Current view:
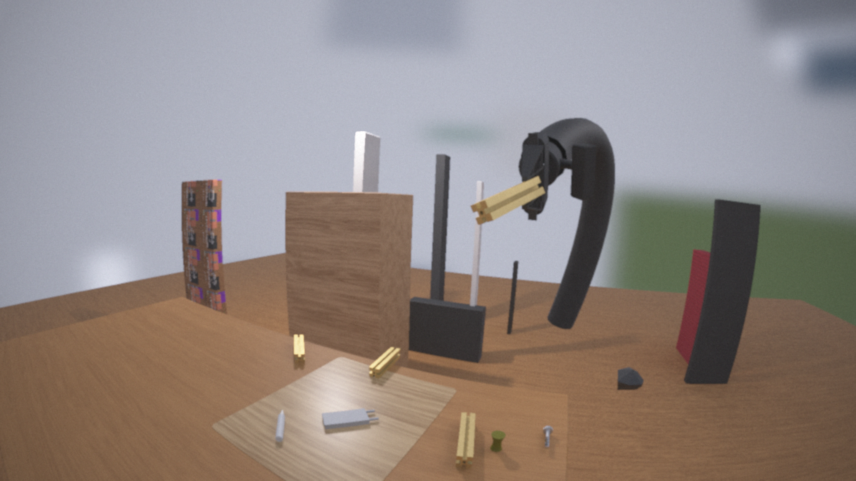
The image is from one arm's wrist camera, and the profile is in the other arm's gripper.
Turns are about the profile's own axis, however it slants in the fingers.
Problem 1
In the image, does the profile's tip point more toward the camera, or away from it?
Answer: Toward

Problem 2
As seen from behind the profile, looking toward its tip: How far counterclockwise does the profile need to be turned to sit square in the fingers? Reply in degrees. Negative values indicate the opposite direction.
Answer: 26
